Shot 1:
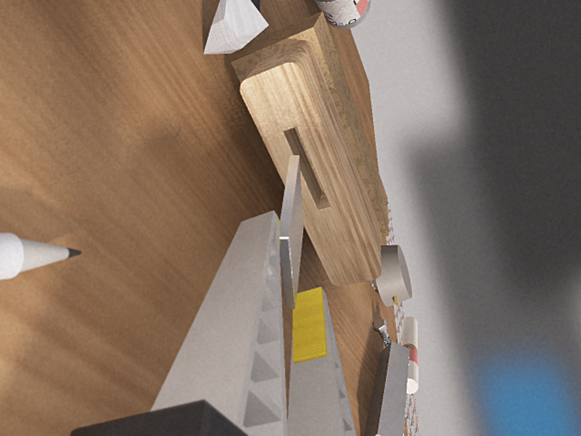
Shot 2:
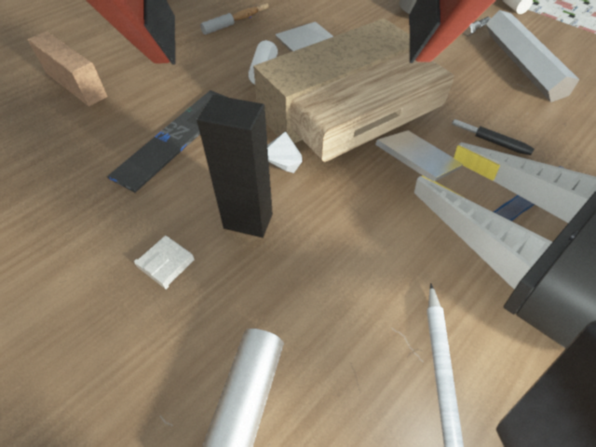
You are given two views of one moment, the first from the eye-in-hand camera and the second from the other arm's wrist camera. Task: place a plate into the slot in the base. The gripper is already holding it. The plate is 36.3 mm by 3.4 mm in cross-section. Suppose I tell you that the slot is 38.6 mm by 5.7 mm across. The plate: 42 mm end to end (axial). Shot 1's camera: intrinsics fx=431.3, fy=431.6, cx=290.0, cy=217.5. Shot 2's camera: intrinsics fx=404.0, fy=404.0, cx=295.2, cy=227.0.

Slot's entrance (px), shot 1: (307, 171)
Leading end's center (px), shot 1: (297, 193)
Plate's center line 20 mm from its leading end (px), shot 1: (293, 228)
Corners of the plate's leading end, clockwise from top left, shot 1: (290, 155), (299, 155), (303, 226), (295, 225)
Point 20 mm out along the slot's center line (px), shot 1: (300, 196)
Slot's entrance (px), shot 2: (378, 123)
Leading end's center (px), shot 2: (392, 137)
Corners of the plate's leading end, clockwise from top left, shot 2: (377, 139), (407, 130), (405, 134), (375, 144)
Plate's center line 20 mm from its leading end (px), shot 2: (418, 153)
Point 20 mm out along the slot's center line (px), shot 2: (399, 141)
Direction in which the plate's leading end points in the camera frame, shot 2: [-0.68, -0.59, 0.43]
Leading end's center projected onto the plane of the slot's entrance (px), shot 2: (380, 126)
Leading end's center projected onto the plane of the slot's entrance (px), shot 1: (301, 178)
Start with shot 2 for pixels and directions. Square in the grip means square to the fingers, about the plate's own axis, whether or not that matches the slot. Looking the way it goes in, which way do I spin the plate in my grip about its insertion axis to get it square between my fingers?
Counterclockwise
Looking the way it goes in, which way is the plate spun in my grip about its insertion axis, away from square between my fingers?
Clockwise
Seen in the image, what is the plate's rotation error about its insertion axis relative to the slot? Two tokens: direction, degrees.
clockwise 21
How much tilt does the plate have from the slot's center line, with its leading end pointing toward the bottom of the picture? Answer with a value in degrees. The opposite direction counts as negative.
7
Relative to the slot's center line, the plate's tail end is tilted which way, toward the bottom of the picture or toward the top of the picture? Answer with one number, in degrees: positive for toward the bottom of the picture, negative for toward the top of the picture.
-7
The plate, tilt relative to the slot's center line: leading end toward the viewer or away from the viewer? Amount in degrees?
6° toward
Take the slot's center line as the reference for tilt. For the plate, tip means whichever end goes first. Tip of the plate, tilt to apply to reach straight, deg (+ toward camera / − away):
-6°
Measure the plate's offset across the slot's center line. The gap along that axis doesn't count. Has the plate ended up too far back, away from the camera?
Yes
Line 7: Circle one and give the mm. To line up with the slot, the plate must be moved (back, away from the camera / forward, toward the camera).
Forward, toward the camera, 4.4 mm
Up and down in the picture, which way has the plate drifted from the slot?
Down
